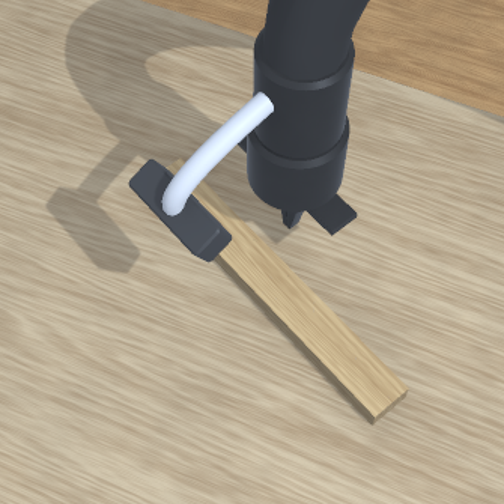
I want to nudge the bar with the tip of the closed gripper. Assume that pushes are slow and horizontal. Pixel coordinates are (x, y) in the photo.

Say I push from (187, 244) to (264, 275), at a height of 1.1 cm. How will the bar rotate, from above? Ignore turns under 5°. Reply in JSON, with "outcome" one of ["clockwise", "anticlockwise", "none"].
{"outcome": "clockwise"}
